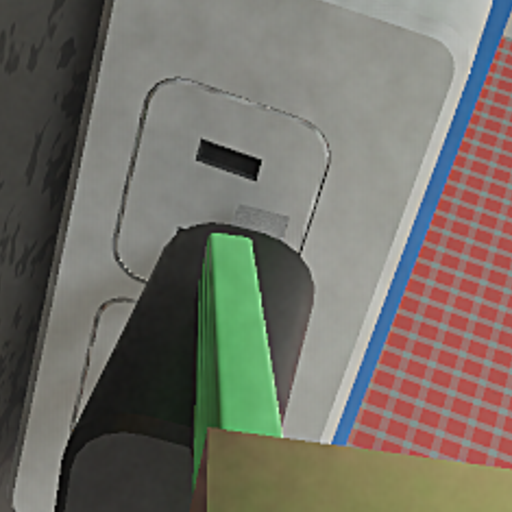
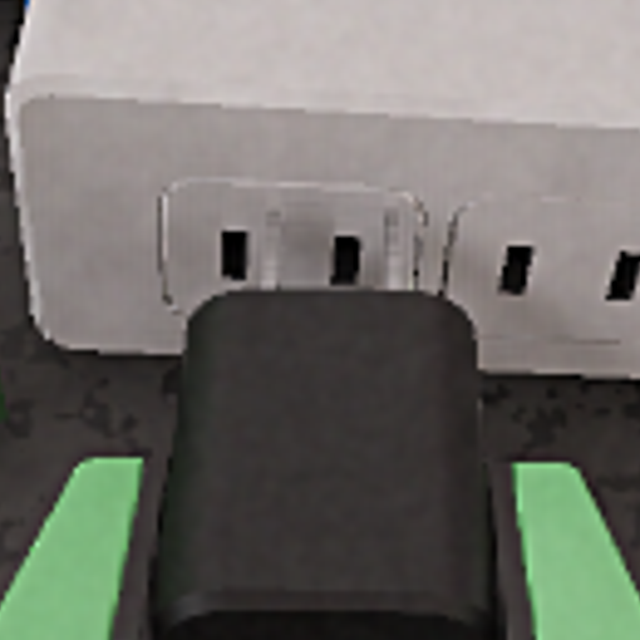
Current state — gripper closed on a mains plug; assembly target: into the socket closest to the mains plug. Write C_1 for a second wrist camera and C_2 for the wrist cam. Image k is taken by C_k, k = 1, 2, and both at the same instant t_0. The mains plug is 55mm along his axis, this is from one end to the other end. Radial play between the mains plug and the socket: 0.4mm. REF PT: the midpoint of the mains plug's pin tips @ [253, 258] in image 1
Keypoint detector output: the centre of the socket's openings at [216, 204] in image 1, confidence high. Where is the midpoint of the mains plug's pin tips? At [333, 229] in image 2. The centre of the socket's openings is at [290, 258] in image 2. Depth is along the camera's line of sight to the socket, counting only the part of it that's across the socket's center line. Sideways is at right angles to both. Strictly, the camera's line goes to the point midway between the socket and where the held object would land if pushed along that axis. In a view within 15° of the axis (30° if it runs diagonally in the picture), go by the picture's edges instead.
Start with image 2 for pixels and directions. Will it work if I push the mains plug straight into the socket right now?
Not yet. Tilt the mains plug's rear end 3.9° away from the camera, pivoting on its tip. Roll it 3.6° clockwise, as seen from its rear end. Shift the mains plug 4.7 mm left and 6.4 mm away from the camera. Then push it straight in.
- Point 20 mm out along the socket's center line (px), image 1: [167, 281]
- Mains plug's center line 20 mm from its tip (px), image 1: [221, 344]
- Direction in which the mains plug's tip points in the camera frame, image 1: [0.21, -0.51, 0.83]
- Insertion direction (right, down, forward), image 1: [0.27, -0.49, 0.83]
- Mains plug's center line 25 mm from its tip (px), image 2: [329, 396]
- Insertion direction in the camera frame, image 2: [0.01, -0.76, 0.65]
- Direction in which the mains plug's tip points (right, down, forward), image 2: [0.01, -0.71, 0.70]
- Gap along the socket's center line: 1.5 mm
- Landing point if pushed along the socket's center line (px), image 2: [333, 219]
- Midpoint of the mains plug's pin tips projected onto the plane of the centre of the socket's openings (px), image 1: [256, 252]
